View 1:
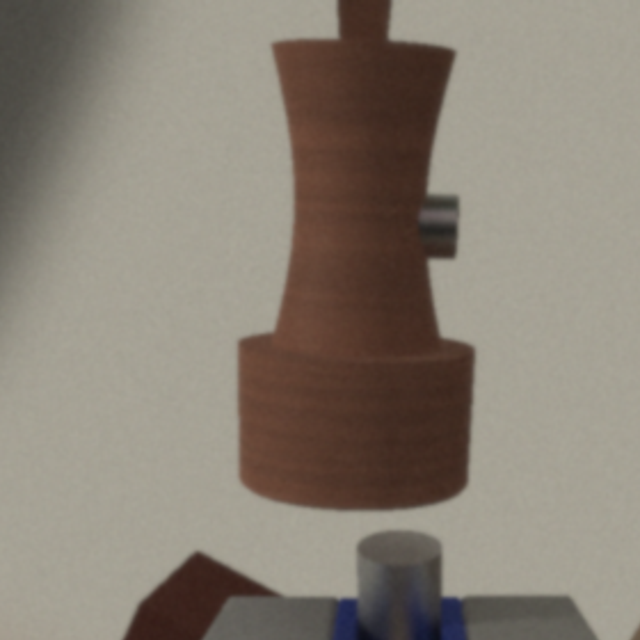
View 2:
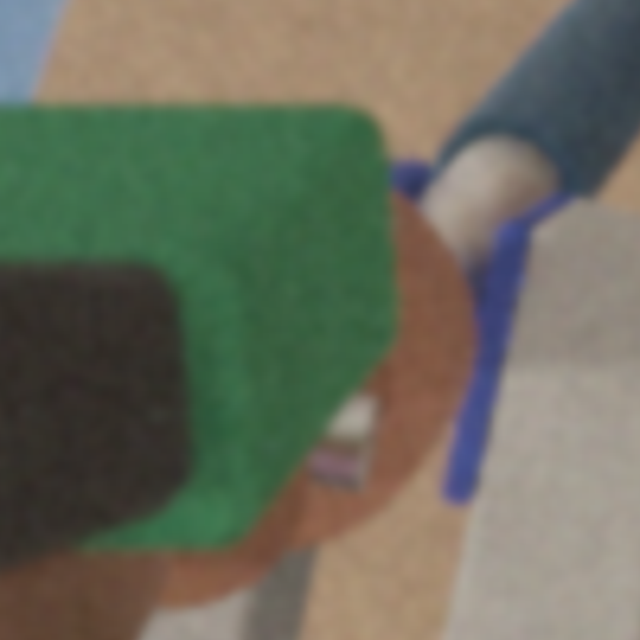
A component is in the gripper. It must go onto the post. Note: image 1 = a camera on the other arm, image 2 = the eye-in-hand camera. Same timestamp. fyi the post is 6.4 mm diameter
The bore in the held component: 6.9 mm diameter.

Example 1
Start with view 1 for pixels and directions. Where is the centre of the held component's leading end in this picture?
(353, 481)
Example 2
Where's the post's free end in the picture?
(399, 547)
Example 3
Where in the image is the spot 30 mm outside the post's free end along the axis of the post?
(397, 114)
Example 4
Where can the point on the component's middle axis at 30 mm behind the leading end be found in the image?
(364, 32)
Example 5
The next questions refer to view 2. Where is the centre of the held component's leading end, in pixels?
(300, 331)
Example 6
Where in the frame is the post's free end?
(389, 337)
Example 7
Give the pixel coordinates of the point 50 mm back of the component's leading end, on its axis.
(17, 599)
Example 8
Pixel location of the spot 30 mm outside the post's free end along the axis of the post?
(219, 551)
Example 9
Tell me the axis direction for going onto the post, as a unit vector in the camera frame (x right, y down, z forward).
[0.01, -0.32, 0.95]
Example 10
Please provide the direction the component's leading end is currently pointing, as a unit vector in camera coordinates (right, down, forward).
[-0.06, -0.21, 0.98]
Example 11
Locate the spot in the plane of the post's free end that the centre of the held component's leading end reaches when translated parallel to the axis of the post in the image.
(325, 302)
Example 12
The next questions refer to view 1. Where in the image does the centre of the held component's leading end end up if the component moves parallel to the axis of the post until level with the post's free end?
(355, 541)
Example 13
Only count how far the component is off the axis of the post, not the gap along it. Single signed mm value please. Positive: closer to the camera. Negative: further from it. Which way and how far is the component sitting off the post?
-1
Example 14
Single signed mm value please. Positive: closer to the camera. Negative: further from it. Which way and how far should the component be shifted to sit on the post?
1
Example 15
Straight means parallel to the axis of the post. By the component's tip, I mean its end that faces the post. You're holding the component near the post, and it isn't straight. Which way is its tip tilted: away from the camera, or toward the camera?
toward
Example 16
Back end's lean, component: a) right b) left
a
